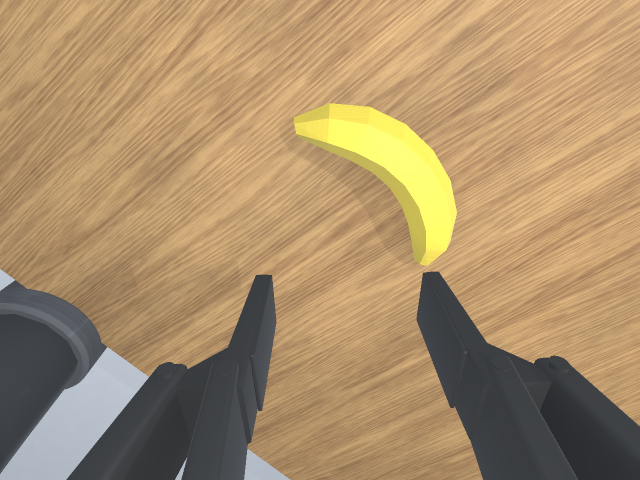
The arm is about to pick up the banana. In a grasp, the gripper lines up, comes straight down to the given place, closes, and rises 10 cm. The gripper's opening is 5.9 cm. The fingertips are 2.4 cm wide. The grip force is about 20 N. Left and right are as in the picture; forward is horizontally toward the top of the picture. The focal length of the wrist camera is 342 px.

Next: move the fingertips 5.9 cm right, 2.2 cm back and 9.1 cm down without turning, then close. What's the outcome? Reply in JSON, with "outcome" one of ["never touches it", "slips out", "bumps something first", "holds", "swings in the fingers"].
{"outcome": "holds"}

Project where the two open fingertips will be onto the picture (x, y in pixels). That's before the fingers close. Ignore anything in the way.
(379, 242) and (467, 241)

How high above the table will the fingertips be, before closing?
0.6 cm
